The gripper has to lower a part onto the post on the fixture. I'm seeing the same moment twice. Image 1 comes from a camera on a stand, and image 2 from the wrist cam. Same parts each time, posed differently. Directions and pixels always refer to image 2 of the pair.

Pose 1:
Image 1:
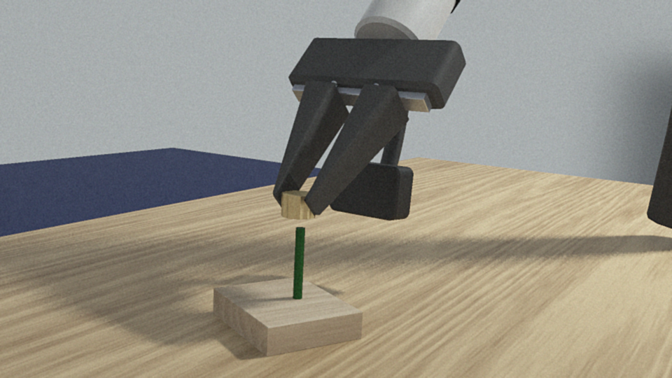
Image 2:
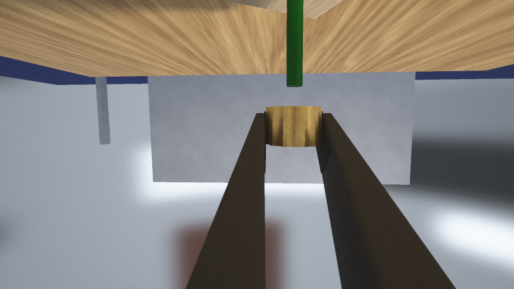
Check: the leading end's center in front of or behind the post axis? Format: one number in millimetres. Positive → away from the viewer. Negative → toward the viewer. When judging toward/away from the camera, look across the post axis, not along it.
2.6

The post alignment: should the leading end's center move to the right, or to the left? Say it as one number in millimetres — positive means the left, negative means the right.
-0.4

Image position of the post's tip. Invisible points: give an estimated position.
x=294, y=86

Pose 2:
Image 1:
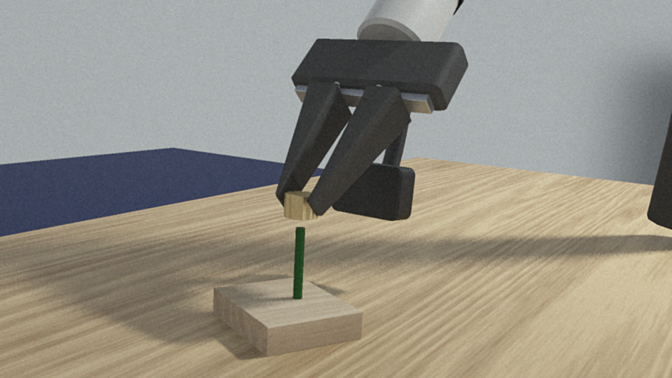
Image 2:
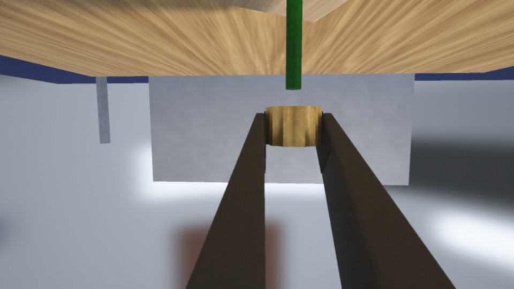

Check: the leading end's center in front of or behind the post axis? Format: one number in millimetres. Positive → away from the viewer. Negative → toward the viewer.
0.0

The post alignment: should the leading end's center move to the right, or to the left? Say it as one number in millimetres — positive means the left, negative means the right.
0.0

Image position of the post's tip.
x=293, y=89

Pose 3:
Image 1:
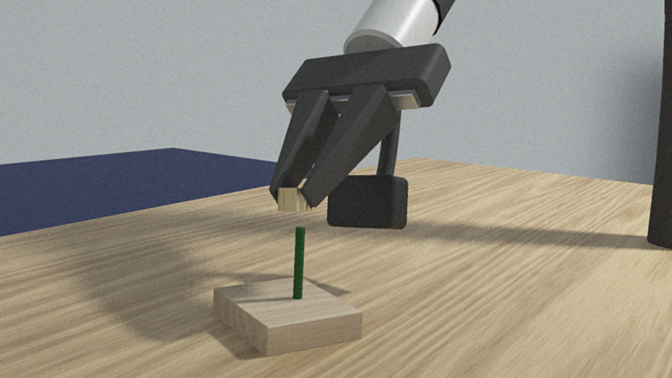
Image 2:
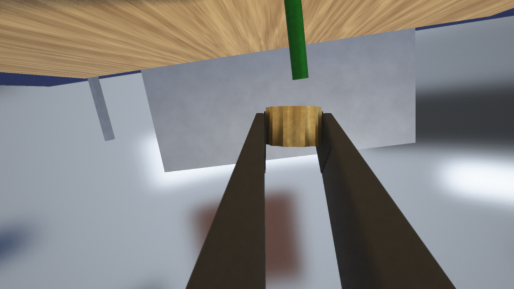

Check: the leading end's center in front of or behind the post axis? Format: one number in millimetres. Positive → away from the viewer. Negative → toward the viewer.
0.6

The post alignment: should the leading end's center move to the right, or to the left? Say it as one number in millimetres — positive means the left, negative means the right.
-3.9

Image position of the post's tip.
x=300, y=78

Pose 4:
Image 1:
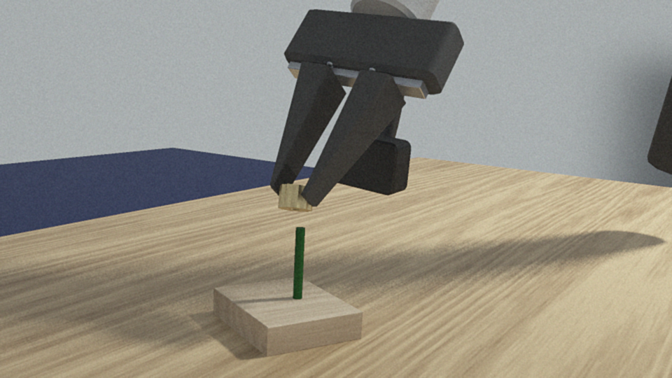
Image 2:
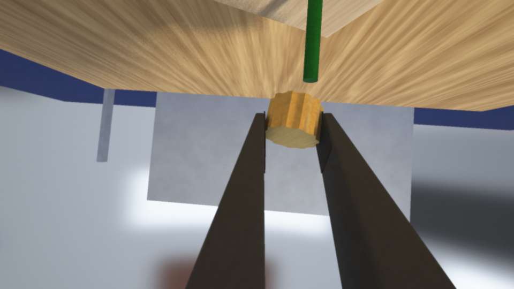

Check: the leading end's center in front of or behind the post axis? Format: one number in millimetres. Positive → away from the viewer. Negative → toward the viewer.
-0.9

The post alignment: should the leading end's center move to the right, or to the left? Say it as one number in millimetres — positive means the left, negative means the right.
-5.0

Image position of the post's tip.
x=310, y=80

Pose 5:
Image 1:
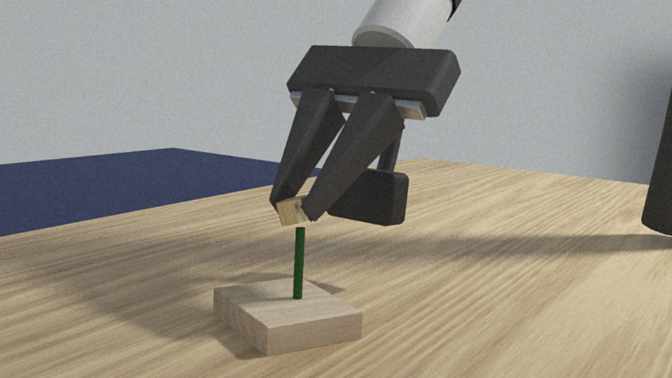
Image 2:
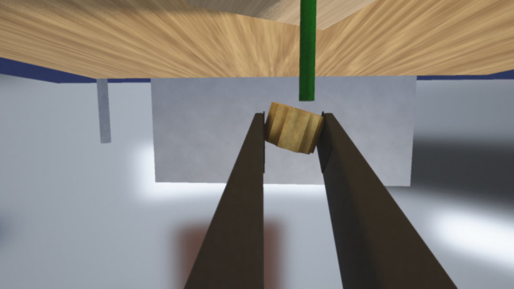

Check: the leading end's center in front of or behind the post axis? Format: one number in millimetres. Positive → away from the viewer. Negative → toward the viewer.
-2.2

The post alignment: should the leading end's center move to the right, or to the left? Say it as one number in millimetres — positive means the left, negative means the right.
-3.1

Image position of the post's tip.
x=306, y=100

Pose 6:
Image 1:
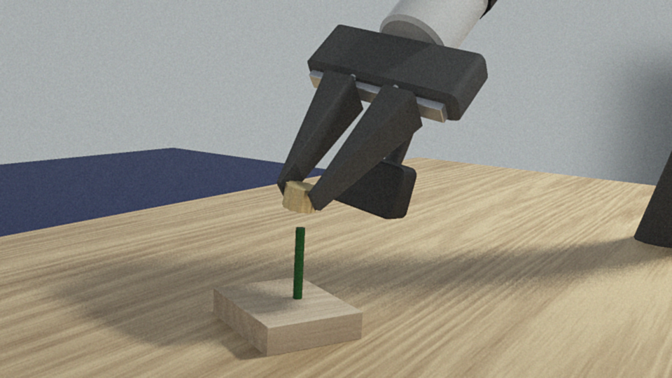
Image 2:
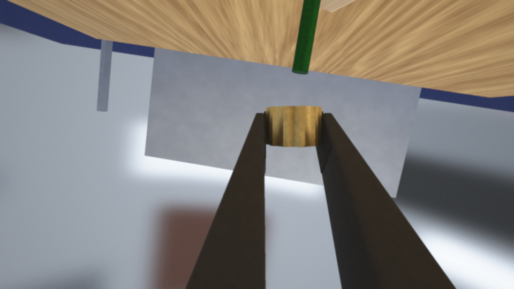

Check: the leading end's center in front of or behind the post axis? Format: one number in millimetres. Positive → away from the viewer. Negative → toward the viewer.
2.5

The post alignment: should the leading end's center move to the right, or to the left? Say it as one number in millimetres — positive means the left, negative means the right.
-0.2

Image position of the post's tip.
x=299, y=72
